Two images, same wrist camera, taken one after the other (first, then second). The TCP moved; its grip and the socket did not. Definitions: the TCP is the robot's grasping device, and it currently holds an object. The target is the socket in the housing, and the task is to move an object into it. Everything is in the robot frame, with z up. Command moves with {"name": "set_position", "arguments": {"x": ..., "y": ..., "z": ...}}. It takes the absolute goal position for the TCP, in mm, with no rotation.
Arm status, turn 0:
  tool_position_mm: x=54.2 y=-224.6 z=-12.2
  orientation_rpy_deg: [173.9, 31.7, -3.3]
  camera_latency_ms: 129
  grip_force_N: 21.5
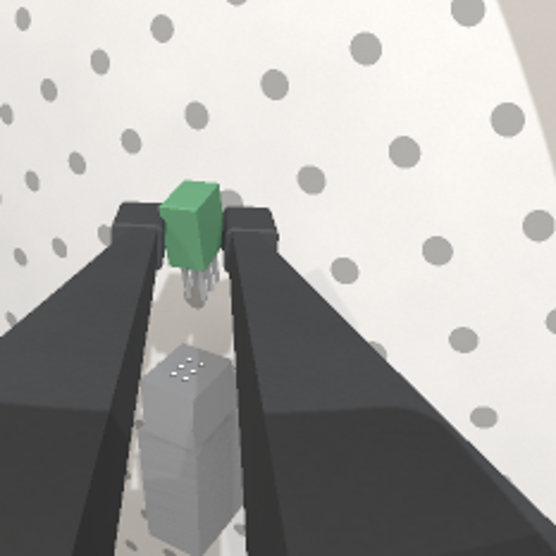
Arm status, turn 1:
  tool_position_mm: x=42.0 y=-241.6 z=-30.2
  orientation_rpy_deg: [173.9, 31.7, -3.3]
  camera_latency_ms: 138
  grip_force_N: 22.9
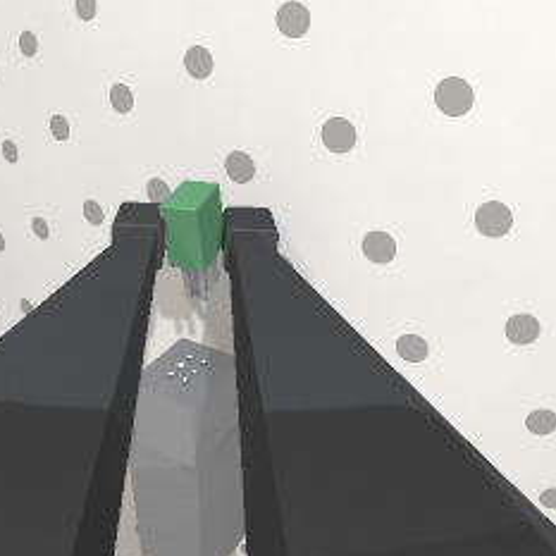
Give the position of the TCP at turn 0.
x=54.2 y=-224.6 z=-12.2
